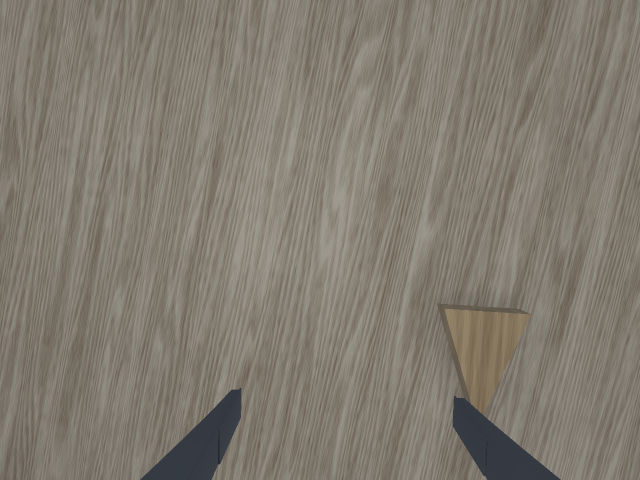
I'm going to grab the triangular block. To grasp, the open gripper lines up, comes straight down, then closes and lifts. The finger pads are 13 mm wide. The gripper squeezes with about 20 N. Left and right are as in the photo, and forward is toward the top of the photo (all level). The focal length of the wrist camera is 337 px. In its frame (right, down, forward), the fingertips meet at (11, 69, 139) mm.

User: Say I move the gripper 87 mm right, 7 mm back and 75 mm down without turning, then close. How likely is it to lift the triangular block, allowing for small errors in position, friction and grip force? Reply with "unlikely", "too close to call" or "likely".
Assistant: likely
